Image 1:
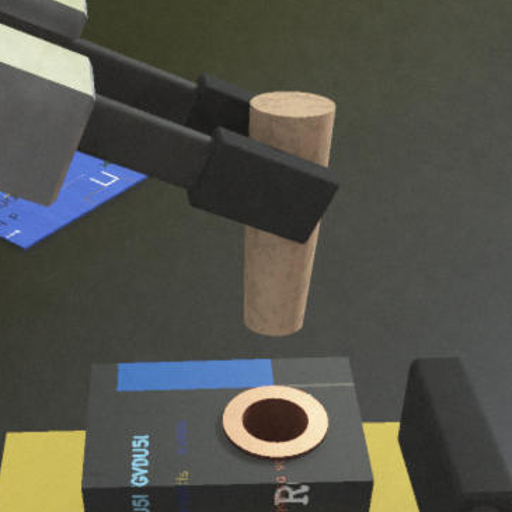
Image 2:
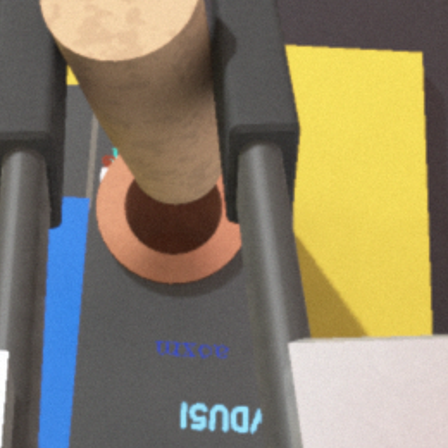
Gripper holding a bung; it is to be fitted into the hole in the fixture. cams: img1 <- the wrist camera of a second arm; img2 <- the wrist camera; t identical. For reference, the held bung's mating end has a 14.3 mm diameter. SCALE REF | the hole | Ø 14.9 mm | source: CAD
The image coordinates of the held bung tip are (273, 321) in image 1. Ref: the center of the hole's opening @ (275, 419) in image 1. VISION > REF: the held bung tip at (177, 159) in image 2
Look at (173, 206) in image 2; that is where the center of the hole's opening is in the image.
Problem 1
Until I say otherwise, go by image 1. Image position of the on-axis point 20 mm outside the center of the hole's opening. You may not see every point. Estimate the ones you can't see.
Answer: (279, 349)
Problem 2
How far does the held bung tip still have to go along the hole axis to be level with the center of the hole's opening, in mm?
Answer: 27.5 mm
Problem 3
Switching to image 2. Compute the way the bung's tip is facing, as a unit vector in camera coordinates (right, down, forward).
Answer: [0.16, 0.44, 0.88]
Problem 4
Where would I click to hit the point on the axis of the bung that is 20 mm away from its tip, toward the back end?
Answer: (155, 94)
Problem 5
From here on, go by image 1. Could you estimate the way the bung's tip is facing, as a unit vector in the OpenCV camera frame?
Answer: [-0.01, 0.81, 0.59]
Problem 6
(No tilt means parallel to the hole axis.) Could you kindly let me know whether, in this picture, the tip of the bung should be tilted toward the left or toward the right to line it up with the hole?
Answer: The tip should be tilted toward the right.
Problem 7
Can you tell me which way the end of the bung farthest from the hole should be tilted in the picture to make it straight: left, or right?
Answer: Left
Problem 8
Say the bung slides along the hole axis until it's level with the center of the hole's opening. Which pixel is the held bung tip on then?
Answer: (268, 420)
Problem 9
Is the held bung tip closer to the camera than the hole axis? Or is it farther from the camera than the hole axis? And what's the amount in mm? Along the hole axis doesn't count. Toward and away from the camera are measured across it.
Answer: 0.4 mm closer
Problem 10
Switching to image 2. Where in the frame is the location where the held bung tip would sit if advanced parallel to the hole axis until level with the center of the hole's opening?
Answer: (174, 216)
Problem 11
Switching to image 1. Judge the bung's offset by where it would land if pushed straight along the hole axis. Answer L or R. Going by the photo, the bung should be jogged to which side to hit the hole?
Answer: R
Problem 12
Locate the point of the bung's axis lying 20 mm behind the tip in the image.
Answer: (281, 229)
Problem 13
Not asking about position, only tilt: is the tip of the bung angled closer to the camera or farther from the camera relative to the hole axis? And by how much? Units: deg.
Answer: 9 deg closer
